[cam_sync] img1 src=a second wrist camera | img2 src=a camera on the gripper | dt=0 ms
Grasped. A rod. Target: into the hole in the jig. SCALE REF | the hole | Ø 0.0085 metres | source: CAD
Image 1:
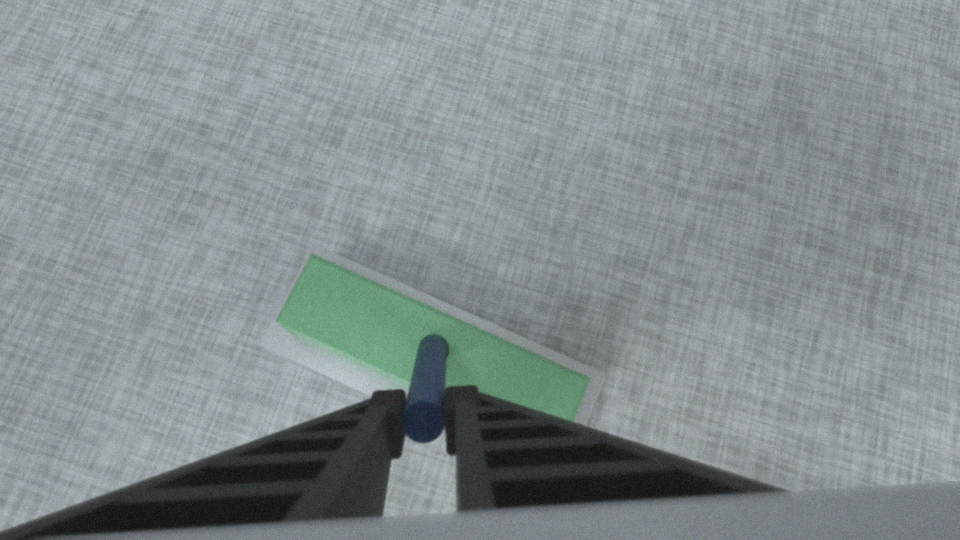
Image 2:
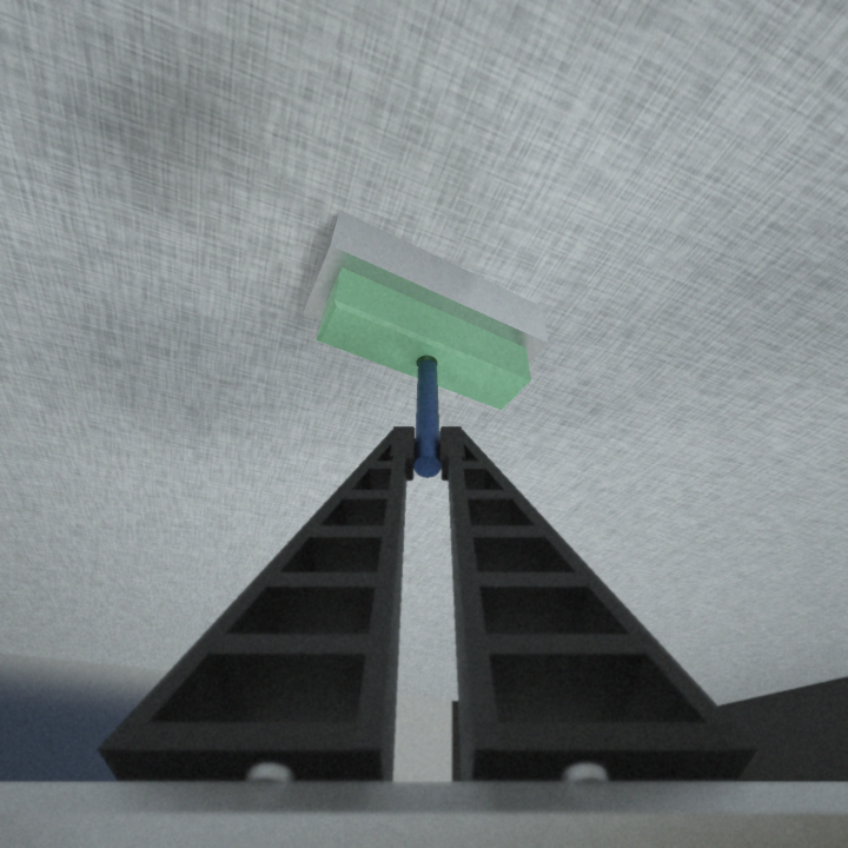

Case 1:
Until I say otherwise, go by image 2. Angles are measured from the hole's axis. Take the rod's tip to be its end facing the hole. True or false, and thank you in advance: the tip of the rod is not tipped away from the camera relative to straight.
False
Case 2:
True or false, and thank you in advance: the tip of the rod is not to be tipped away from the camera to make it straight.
True
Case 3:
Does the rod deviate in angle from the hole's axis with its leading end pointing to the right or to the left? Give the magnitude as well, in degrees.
1 degree left
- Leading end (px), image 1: (432, 348)
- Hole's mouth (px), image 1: (433, 349)
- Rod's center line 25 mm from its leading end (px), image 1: (429, 369)
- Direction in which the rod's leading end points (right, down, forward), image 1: [-0.04, -0.09, 1.00]
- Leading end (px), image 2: (427, 368)
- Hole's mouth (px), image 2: (426, 363)
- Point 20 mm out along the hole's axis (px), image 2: (425, 401)
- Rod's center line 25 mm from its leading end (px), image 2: (427, 398)
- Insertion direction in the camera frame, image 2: [0.02, -0.78, 0.63]
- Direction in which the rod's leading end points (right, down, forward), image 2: [0.00, -0.52, 0.86]
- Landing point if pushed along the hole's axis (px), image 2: (427, 362)
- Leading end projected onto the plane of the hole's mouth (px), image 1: (432, 350)
